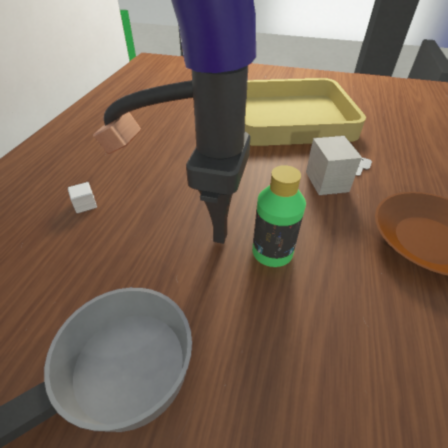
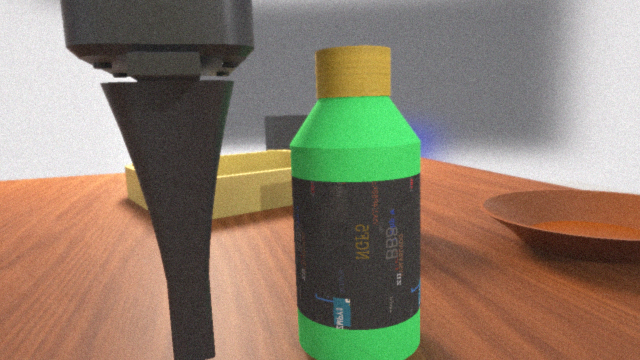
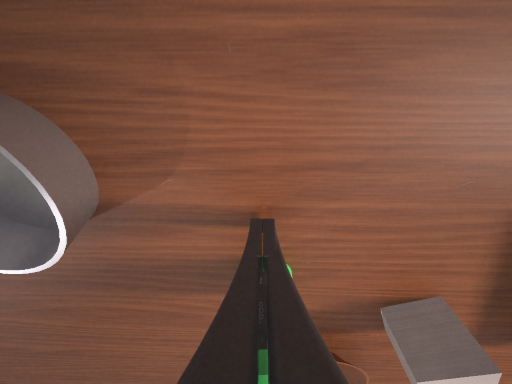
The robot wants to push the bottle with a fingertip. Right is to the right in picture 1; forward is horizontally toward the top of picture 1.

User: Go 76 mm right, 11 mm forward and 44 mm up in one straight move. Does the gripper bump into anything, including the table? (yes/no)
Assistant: yes
